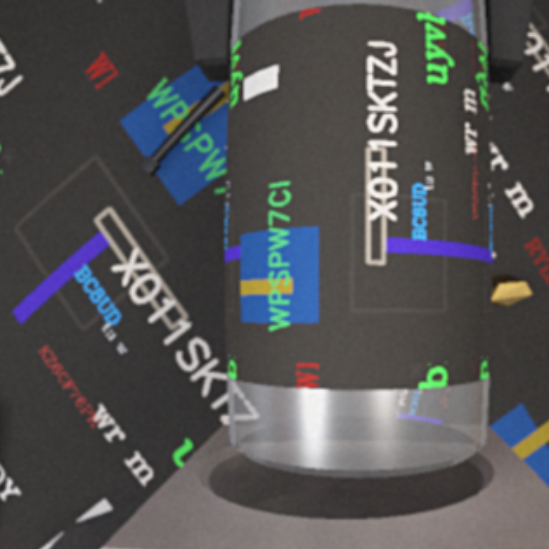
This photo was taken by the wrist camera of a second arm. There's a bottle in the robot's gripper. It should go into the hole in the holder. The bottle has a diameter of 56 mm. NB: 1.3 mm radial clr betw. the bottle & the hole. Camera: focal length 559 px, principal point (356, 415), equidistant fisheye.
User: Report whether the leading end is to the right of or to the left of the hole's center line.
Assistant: right
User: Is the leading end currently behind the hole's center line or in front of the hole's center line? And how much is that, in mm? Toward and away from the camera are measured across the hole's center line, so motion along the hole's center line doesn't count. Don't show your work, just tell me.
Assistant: behind, 5.5 mm
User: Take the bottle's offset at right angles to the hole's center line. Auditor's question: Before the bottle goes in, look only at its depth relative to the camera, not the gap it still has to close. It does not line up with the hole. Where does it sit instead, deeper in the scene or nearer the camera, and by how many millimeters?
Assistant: Deeper in the scene, 5.5 mm
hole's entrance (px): (346, 463)
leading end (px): (358, 440)
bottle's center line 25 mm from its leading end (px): (358, 326)
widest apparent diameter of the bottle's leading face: 236 px
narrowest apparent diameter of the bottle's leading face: 61 px
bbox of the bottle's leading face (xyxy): [239, 416, 475, 477]
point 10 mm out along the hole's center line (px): (346, 417)
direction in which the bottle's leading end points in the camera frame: [0.00, 0.98, 0.21]
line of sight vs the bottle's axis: 75.5°
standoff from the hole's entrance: 3.5 mm
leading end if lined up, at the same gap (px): (346, 447)
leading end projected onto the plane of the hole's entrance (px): (357, 456)
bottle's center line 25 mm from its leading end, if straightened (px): (358, 326)
